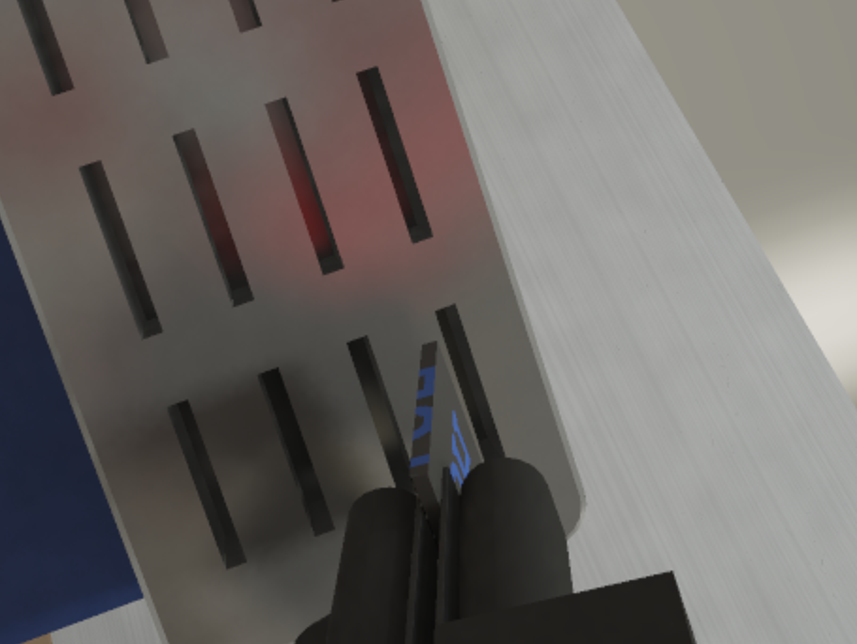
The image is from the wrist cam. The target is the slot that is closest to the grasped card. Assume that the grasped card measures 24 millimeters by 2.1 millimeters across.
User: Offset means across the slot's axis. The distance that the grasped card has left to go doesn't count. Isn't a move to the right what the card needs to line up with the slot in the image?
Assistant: Yes
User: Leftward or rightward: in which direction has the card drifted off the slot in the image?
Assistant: Leftward
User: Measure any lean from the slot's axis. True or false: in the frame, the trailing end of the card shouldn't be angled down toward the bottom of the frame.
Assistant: True
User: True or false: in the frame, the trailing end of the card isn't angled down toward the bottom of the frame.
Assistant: False
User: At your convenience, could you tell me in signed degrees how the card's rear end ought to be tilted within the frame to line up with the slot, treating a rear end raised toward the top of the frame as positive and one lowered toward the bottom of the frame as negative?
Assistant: +12°
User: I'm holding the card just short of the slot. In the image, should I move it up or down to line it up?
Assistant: up
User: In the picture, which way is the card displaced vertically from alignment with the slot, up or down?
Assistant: Down
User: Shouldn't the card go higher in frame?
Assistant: Yes
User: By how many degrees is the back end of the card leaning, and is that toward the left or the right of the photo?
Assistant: 13°, toward the left.
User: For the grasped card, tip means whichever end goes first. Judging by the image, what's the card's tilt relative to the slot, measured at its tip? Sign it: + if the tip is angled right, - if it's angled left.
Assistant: 13°
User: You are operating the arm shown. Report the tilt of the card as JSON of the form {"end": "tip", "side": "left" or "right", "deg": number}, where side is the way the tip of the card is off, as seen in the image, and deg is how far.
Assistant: {"end": "tip", "side": "right", "deg": 13}
